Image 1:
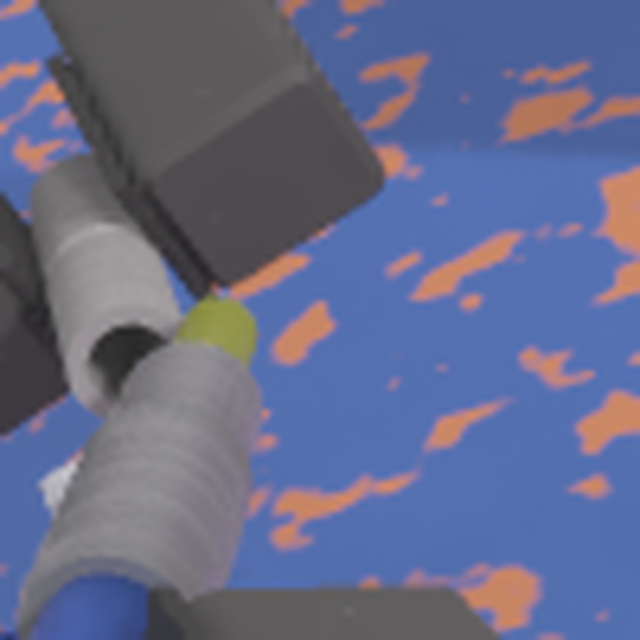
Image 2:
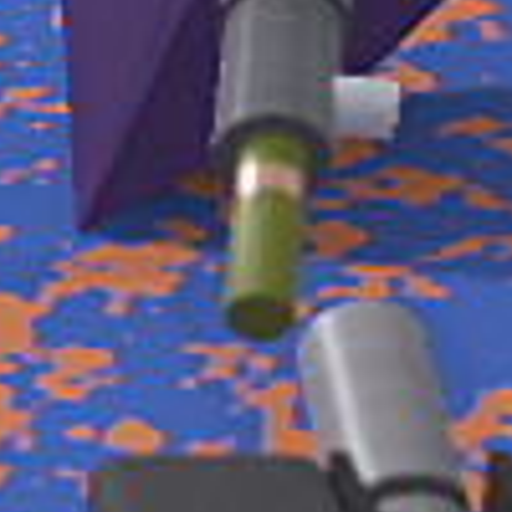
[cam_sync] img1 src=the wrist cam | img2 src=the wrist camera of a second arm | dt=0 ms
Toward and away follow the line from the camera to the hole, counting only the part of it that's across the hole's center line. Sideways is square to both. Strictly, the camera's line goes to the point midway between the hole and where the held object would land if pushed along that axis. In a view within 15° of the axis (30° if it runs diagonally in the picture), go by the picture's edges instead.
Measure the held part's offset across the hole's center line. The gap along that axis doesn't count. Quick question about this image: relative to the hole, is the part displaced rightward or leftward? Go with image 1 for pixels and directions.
It's displaced rightward.

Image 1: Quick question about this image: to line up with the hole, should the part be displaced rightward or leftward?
It should be displaced leftward.

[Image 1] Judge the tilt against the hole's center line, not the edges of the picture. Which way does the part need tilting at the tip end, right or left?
Left

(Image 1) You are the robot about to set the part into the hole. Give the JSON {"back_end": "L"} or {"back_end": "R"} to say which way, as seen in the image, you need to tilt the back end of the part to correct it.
{"back_end": "R"}

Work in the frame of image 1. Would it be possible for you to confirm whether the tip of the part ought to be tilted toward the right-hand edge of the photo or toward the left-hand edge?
It ought to be tilted toward the left-hand edge.

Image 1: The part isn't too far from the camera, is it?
No, it isn't.

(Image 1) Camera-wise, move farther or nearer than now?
Farther
